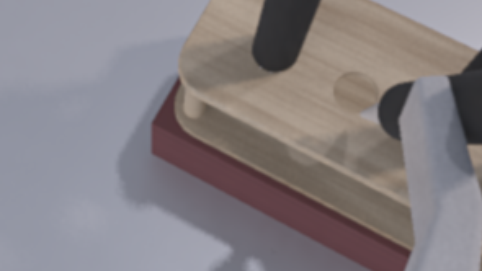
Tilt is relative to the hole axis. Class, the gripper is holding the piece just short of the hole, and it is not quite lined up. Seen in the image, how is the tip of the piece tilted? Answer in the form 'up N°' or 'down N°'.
up 18.4°
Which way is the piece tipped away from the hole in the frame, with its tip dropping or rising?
rising
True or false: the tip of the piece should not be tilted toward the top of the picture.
True
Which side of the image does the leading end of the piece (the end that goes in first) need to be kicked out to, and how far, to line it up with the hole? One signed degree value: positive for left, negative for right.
-1.7°
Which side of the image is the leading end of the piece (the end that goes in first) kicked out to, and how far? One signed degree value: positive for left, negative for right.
1.7°
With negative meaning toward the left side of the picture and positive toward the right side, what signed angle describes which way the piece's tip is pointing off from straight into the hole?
-1.7°
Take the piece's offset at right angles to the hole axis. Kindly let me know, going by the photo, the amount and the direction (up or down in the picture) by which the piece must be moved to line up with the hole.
Up, 7.5 mm
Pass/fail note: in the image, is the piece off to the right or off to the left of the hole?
Off to the left
